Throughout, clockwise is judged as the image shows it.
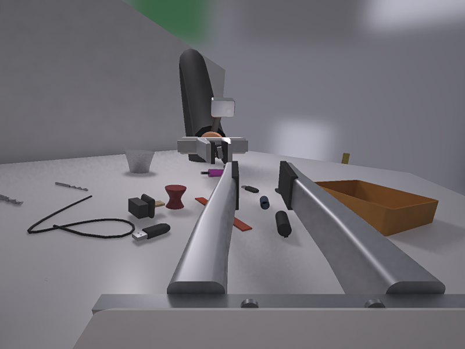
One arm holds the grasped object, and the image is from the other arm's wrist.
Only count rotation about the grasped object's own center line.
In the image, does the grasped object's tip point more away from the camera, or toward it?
Toward
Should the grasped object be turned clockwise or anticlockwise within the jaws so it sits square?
Clockwise
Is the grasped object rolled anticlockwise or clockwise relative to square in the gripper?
Anticlockwise
